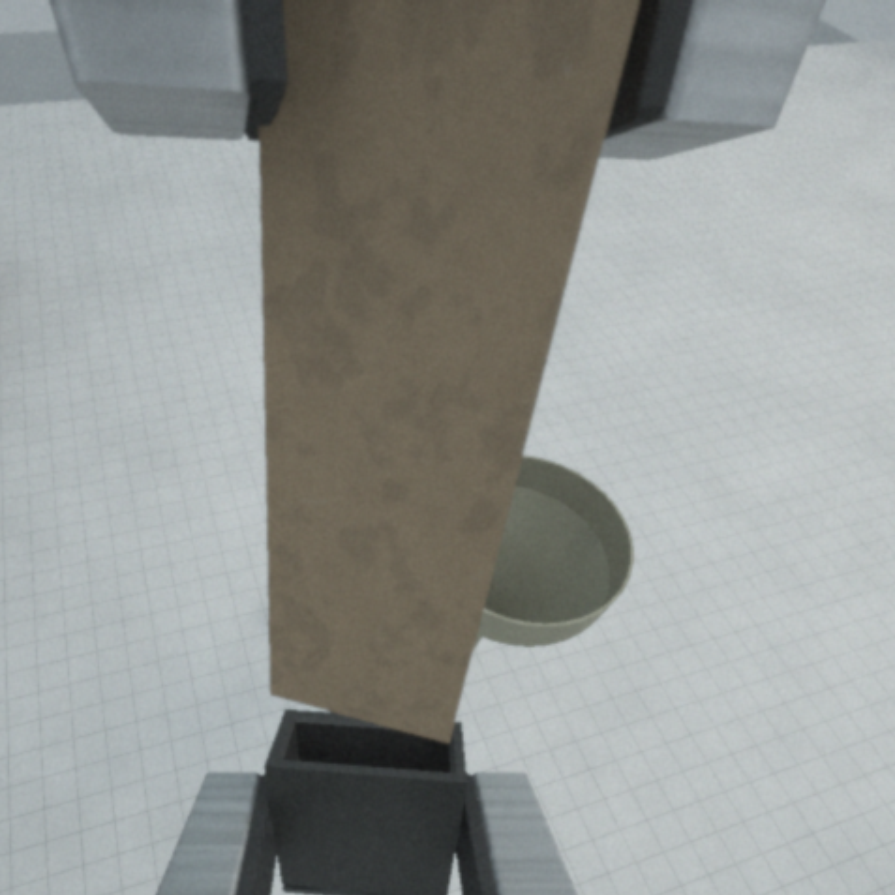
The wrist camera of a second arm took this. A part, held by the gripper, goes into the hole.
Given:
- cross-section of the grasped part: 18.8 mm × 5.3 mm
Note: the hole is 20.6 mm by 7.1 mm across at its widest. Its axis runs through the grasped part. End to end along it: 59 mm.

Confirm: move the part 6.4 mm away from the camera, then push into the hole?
No. Swing the part's tail end 5 deg left, pivoting on its leading end. Roll it 11 deg counterclockwise, as seen from its tail end. Then make that move, and slide it straight in.

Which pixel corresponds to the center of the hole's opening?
(368, 742)

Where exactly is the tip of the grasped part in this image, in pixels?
(363, 704)

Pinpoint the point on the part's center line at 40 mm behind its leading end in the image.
(424, 185)

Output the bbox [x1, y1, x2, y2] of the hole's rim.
[282, 718, 450, 769]

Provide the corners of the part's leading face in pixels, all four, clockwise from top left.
(290, 669), (456, 711), (449, 744), (269, 696)

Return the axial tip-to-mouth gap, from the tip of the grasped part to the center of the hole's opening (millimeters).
11.5 mm

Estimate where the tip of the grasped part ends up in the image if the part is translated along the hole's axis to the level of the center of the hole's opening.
(363, 780)
